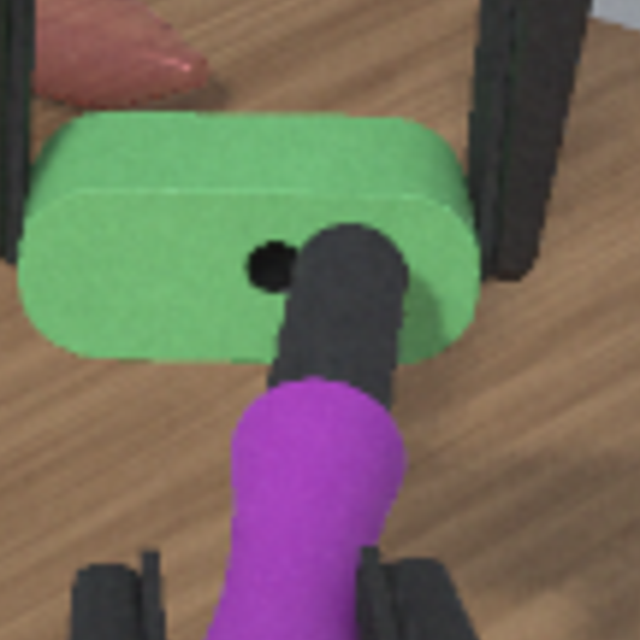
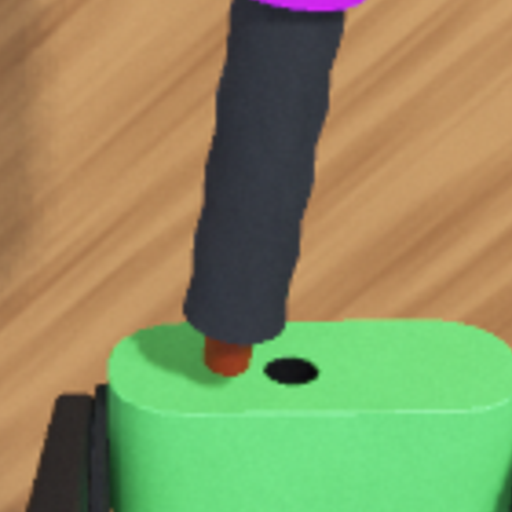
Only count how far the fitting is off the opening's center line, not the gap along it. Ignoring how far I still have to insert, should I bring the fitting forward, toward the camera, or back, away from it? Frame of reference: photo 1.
I should bring it back.
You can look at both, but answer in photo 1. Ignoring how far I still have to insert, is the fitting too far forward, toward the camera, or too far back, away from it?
It's too far forward.
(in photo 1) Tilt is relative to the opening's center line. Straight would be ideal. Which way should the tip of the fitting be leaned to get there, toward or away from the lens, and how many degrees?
Toward the lens, 6°
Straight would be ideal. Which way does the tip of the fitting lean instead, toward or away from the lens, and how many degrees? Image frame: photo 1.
Away from the lens, 6°
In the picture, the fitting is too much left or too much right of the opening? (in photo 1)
Too much right
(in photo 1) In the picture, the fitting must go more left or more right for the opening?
More left
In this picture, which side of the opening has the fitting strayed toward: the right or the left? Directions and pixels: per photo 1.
It has strayed toward the right.
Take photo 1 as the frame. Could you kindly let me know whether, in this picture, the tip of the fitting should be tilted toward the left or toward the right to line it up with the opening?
The tip should be tilted toward the left.
